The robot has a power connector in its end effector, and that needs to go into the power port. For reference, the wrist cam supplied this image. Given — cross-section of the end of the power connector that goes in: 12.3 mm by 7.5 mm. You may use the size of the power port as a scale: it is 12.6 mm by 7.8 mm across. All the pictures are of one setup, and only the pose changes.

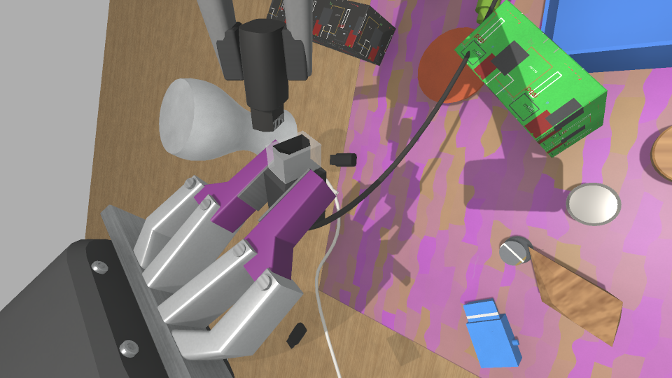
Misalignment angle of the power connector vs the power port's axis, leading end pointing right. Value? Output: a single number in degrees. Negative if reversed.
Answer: -2
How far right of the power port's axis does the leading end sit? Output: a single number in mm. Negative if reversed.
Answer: -7.9
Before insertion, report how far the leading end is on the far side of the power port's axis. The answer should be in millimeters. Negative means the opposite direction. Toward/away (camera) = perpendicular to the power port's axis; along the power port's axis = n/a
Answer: 14.0
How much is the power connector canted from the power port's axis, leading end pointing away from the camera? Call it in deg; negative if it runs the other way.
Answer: -1
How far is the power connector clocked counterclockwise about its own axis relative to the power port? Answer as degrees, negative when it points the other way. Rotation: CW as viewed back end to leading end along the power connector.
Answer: 30
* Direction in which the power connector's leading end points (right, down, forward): [-0.07, 0.75, 0.66]

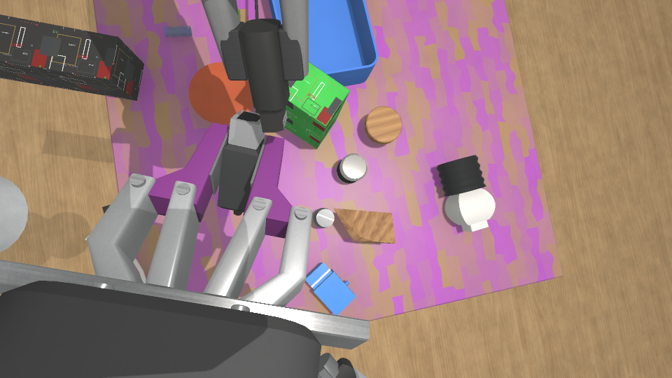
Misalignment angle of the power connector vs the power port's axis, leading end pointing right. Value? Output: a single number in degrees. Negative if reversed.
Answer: 16
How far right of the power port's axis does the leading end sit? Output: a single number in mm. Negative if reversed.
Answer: 10.2
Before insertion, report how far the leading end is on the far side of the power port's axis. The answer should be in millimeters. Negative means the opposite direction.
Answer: -12.3
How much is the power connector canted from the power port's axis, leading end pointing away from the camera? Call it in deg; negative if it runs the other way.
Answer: 13
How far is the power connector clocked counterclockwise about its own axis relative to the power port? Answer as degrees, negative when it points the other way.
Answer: -1
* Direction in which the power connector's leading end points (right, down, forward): [0.01, 0.75, 0.66]
